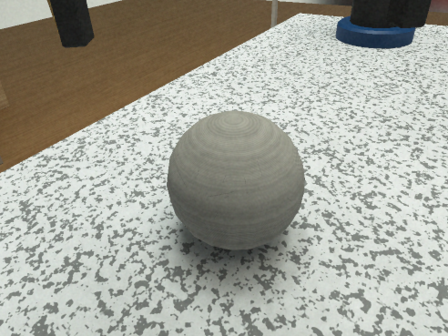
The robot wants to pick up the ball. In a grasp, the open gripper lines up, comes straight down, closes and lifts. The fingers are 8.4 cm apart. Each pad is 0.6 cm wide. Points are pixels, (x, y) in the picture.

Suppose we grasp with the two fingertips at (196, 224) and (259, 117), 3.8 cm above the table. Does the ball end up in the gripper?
Yes.
